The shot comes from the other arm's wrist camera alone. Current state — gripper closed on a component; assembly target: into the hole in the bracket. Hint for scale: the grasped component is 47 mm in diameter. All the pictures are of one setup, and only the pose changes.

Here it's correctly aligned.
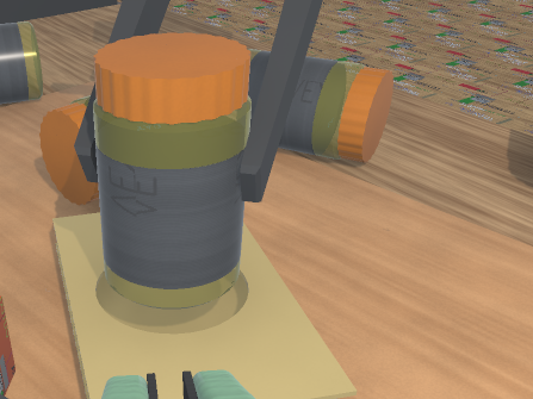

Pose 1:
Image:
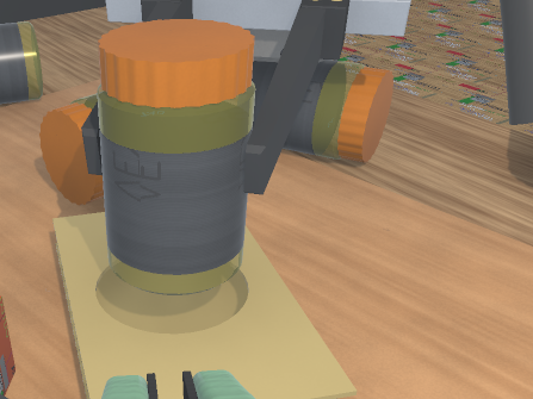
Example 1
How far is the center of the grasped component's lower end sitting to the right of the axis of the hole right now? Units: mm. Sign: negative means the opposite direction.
1

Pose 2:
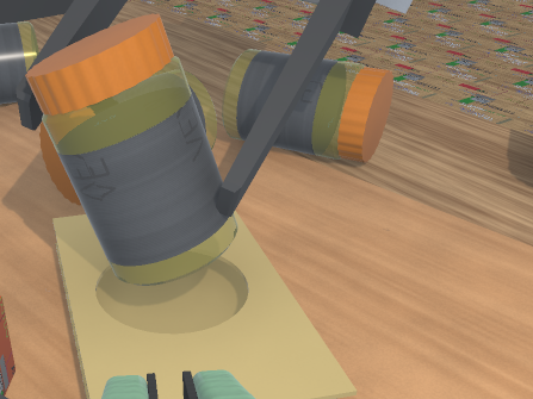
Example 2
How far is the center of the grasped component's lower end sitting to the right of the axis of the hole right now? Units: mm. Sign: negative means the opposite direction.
2

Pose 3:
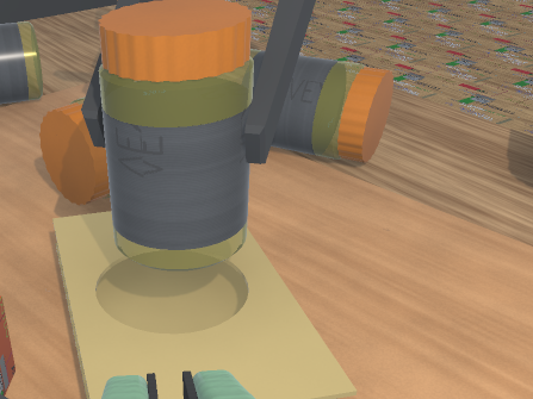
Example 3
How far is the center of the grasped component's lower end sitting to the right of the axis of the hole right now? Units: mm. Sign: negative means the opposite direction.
3

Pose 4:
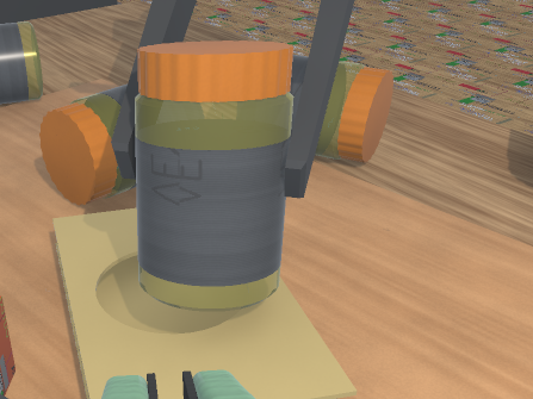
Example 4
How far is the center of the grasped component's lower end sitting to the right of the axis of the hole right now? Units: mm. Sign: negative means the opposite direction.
13

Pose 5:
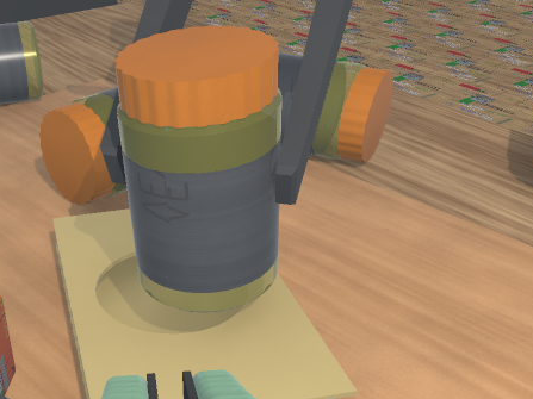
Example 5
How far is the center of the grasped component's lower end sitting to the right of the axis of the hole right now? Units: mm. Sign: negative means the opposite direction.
12

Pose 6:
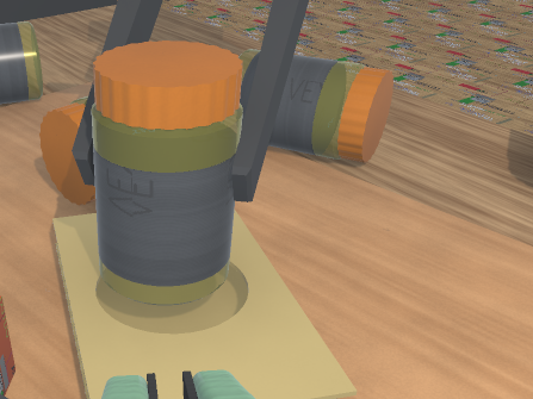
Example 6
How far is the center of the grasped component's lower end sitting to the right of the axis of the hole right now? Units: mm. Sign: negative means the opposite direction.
-3

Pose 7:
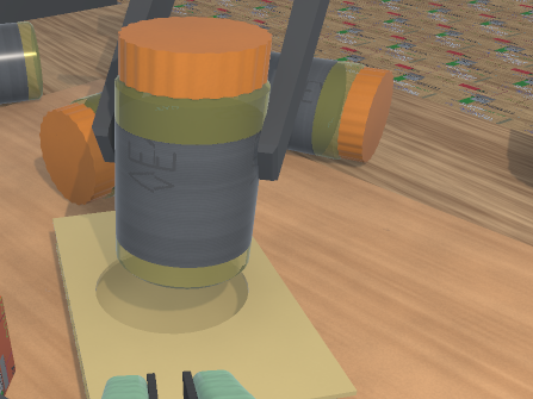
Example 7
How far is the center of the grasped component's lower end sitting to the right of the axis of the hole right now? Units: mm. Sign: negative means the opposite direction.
4
